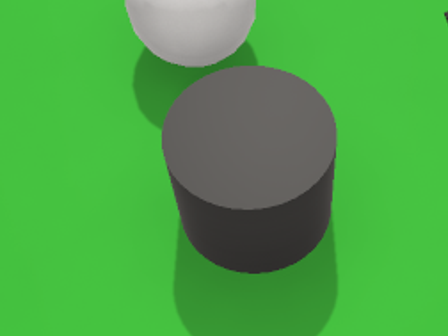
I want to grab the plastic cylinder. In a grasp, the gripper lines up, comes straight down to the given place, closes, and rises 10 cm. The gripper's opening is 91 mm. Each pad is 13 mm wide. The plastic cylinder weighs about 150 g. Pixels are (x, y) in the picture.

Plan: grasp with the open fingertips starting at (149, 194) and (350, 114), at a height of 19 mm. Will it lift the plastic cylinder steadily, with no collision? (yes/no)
yes
